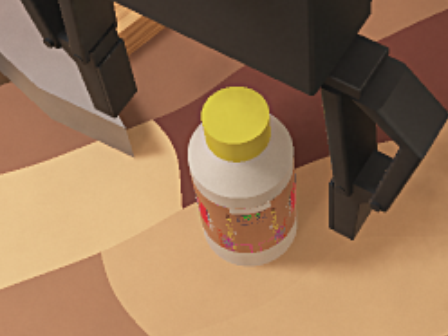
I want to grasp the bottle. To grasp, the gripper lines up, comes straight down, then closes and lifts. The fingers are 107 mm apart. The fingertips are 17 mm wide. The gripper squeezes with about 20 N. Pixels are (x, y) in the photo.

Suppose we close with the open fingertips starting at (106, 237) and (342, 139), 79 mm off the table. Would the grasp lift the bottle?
No
